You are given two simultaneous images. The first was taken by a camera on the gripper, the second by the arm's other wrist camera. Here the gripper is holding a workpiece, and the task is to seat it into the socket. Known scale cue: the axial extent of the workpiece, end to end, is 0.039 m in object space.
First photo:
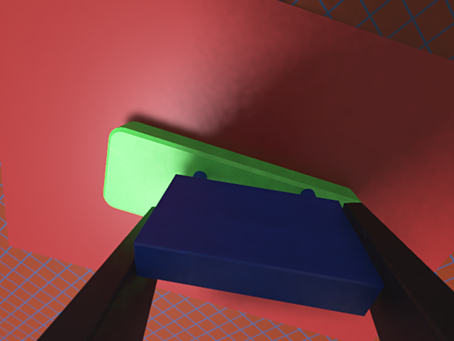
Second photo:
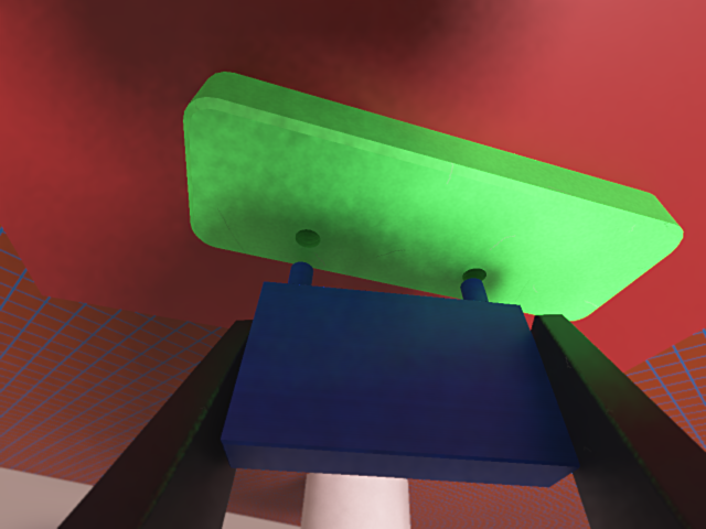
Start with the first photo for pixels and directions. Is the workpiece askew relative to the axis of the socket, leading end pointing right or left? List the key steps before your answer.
Leading end at (253, 185)
30 mm back along its center line: (252, 248)
If it were straight, that would be at (256, 241)
The difference has a component of 3.5 px left
At about 4.19 px/mm, that's 3.5 / 4.19 = 0.8 mm
Its rear end leans asin(0.8 / 30) = 2° that way, so its leading end points right
So: Right
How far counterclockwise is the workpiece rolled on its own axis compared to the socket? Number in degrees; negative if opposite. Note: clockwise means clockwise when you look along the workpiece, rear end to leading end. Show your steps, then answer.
Across its leading end, its midline runs from (193, 175) to (313, 194)
Matched to the socket, that would run from (195, 167) to (310, 202)
So it's rolled about 9° counterclockwise
So: 9
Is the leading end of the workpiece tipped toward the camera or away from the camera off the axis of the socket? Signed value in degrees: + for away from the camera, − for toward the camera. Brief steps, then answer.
If it were straight, the workpiece would be seen about 27° from end-on
It's seen about 31° from end-on
Its rear end leans 31 - 27 = 4° away from the camera, so its leading end points toward the camera
So: -4
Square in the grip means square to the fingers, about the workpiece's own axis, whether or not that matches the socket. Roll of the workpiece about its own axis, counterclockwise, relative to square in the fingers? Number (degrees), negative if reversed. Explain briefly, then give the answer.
Across its leading end, its midline runs from (193, 175) to (313, 194)
Square in the fingers, that would run from (194, 185) to (316, 184)
So it's rolled about 12° clockwise
So: -12
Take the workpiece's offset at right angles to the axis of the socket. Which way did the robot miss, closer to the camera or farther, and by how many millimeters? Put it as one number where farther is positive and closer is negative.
-4.4 mm
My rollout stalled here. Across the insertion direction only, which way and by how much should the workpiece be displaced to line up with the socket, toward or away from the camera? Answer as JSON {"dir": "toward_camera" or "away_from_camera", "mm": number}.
{"dir": "away_from_camera", "mm": 4.4}
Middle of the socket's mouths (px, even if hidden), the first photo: (249, 194)
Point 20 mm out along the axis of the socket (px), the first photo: (249, 227)
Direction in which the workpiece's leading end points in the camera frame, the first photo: [0.10, -0.46, 0.88]
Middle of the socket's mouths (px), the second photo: (394, 258)
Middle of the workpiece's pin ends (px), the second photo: (387, 276)
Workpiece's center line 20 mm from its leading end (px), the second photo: (392, 353)
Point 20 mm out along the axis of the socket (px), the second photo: (397, 339)
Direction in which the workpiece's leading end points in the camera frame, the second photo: [0.02, -0.69, 0.73]
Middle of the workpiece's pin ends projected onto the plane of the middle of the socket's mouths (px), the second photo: (387, 271)
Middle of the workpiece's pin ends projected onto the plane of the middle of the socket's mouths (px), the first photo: (253, 183)
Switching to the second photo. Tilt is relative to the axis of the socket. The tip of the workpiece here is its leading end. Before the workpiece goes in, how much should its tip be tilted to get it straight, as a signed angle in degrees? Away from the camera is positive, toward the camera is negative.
-4°
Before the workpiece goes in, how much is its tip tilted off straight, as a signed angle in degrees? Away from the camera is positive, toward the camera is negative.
+4°
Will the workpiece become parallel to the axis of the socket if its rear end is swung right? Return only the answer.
No
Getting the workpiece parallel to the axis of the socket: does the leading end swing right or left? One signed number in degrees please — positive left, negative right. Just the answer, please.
-2
